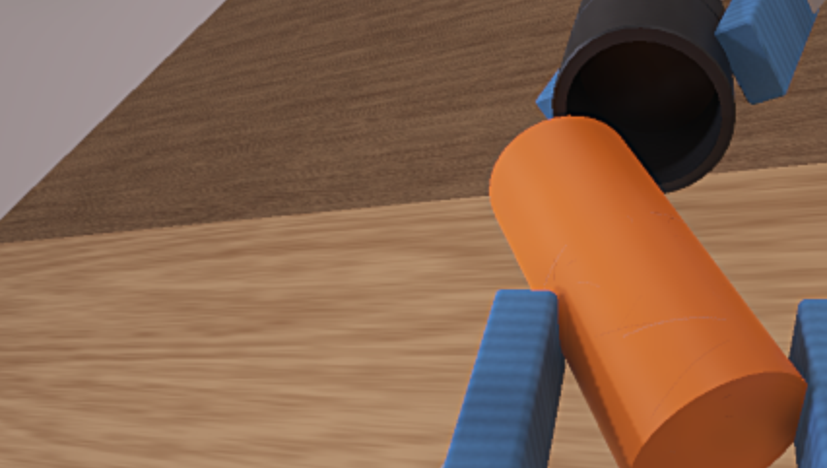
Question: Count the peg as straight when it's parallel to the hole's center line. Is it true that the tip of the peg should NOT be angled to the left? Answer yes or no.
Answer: yes

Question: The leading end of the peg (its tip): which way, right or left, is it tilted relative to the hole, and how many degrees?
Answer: Left, 27°

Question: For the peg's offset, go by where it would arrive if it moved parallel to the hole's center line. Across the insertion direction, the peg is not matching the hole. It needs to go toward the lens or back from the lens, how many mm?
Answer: Toward the lens, 11.9 mm.

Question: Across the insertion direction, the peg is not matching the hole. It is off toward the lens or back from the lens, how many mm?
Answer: Back from the lens, 11.9 mm.

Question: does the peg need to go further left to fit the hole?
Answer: no

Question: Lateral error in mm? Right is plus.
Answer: -13.0 mm

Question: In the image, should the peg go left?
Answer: No
